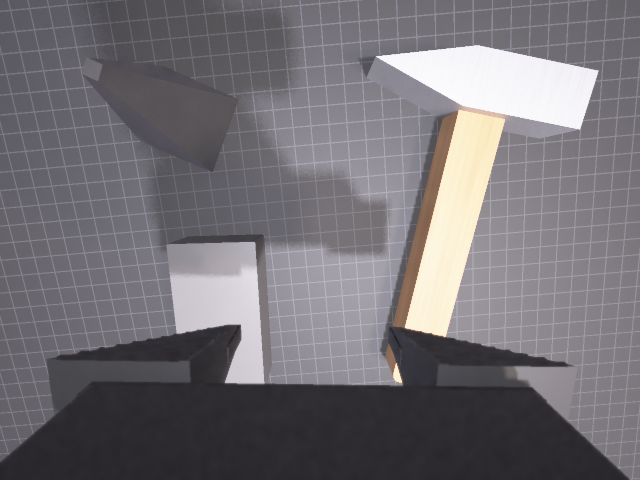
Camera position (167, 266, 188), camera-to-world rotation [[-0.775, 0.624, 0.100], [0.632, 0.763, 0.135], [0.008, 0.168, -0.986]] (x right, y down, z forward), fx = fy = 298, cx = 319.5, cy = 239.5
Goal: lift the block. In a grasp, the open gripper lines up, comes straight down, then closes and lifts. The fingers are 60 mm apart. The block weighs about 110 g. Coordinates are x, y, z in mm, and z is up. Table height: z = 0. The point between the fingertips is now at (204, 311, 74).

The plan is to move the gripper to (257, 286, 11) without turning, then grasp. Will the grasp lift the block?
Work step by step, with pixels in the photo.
Open fingertips: (176, 307) and (273, 308)
Their height above the table: 11 mm
Way in: clear.
The fingers overlap it by 16 mm from their tips.
Width at the pads: 48 mm
Once gripped, the pads press on it head-on.
Weight: about 110 g
Center of mass: (225, 311), 2 mm horizontally from the middle of where it's gripped
The pads can hold that.
Answer: Yes
